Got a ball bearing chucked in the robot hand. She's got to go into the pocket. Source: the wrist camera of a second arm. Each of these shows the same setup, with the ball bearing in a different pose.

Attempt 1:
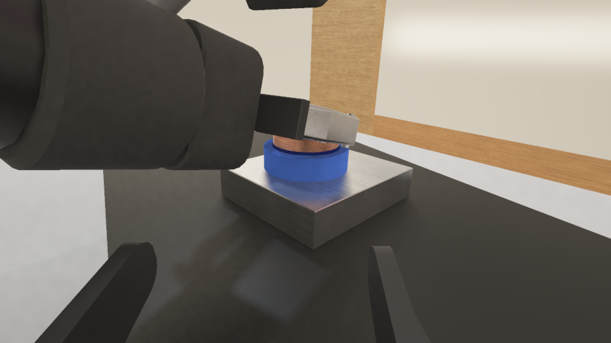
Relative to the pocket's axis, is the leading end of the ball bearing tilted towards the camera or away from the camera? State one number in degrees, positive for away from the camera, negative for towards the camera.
0
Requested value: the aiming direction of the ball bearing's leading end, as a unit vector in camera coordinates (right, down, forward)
[-0.03, 0.94, 0.34]

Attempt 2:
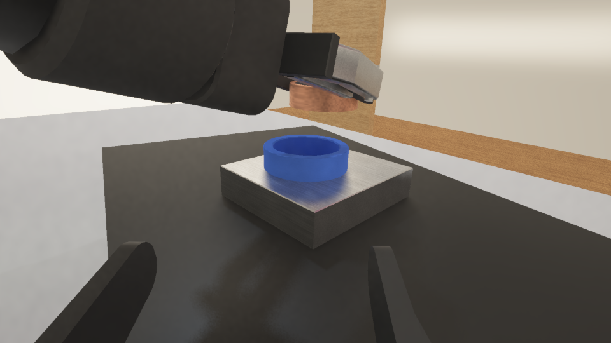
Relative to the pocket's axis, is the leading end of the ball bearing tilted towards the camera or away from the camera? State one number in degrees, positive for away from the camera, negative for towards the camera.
0
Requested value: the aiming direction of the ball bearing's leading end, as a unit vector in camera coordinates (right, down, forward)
[-0.03, 0.94, 0.35]

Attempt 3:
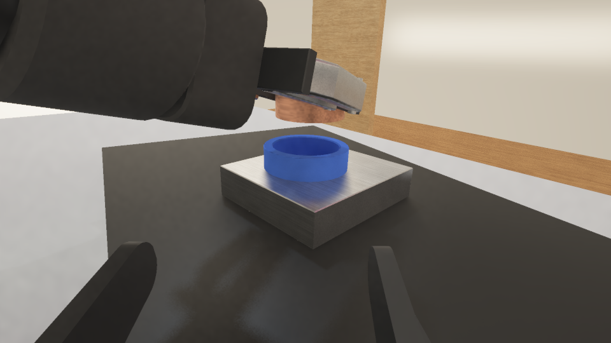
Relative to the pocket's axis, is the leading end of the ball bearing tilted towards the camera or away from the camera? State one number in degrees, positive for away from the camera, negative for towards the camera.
0
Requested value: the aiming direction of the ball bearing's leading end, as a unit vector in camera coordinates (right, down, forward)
[-0.02, 0.94, 0.34]

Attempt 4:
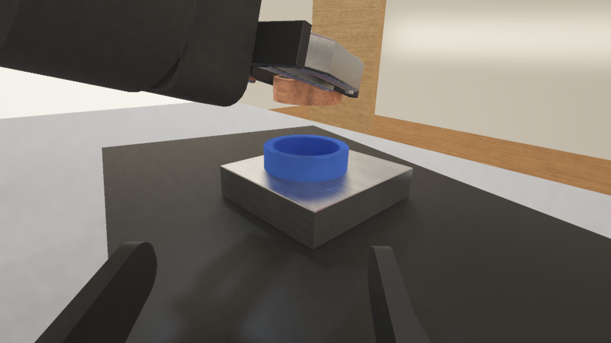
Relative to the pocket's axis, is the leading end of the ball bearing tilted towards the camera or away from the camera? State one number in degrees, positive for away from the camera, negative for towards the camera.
0
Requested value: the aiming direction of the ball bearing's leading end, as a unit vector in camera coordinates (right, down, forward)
[-0.03, 0.94, 0.34]
